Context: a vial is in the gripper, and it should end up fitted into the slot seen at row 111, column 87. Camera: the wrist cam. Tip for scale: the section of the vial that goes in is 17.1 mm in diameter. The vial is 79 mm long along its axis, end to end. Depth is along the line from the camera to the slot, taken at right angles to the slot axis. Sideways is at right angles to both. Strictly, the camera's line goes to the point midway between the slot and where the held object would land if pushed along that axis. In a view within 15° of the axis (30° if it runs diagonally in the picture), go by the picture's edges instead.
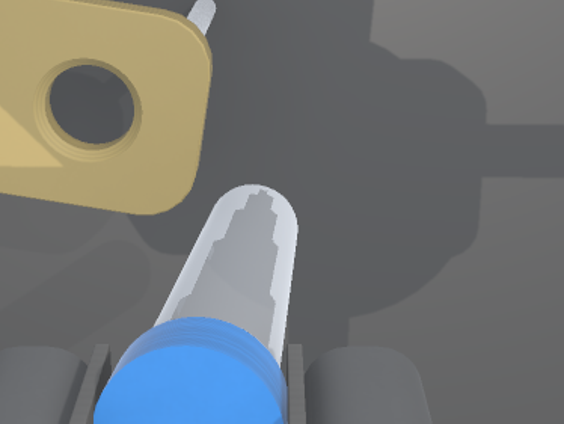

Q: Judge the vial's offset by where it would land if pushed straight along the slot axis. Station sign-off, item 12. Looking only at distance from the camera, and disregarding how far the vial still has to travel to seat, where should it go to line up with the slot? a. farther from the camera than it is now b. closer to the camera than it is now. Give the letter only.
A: b

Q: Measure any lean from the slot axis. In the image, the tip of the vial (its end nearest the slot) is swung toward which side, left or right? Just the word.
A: right

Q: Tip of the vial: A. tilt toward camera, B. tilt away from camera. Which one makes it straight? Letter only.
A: A

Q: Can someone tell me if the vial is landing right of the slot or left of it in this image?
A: It's landing right of it.

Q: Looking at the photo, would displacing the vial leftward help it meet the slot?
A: Yes
